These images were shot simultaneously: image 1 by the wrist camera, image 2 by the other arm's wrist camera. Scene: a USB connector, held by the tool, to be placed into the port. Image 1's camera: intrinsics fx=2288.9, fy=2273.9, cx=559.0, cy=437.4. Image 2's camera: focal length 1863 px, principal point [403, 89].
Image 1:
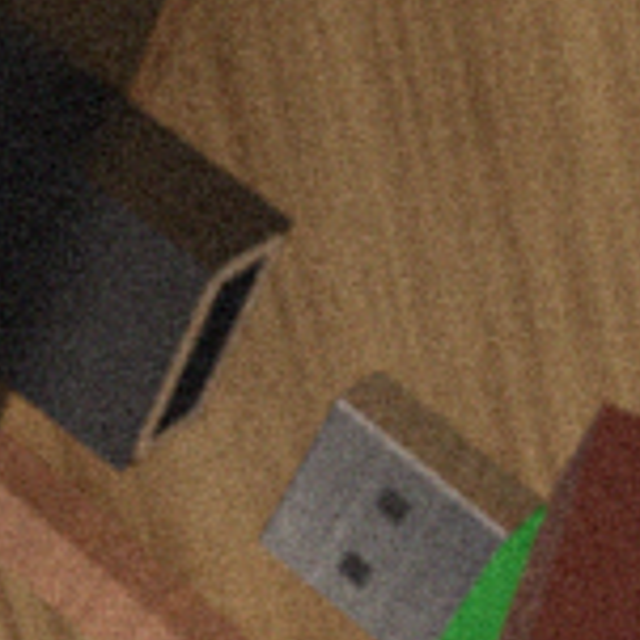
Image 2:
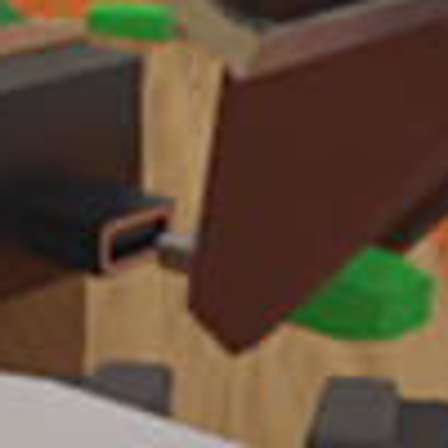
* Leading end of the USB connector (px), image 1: [316, 455]
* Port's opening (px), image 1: [207, 348]
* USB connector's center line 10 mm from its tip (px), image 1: [456, 568]
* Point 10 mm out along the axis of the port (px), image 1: [346, 454]
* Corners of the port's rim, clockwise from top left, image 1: [218, 282], [270, 250], [196, 409], [145, 444]
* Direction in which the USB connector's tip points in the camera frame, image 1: [-0.77, -0.62, 0.13]
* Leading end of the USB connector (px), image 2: [186, 242]
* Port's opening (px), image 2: [138, 238]
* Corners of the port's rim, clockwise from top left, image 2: [108, 232], [168, 211], [167, 244], [108, 266]
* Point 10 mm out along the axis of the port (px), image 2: [191, 255]
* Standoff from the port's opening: 9 mm
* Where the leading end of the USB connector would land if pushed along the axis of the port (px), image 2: [138, 228]
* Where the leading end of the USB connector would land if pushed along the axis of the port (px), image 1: [190, 360]

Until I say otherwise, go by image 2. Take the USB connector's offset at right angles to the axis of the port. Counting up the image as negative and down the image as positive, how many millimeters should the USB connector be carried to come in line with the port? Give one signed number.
+1 mm

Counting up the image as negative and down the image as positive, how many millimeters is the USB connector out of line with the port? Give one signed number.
-1 mm

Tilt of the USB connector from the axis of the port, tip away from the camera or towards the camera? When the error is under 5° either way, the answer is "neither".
neither

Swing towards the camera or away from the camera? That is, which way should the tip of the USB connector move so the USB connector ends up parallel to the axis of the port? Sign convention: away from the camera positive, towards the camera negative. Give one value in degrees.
-2

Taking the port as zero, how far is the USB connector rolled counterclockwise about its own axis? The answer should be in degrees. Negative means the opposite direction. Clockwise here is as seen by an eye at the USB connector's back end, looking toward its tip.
1

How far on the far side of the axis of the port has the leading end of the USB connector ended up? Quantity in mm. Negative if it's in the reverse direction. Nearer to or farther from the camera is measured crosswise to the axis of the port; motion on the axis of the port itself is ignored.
-1

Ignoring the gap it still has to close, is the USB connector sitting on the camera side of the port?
Yes
